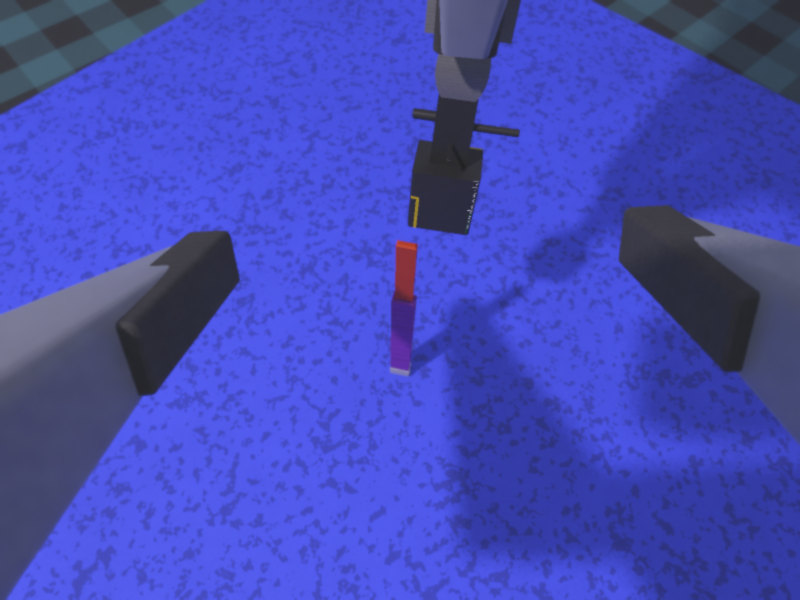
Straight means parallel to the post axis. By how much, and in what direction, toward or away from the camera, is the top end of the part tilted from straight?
9° away from the camera
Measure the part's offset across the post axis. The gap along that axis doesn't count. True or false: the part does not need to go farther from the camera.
True
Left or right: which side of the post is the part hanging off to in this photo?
right
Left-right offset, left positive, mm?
-7 mm
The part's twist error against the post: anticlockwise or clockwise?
The twist error is anticlockwise.
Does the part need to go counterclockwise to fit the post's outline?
No
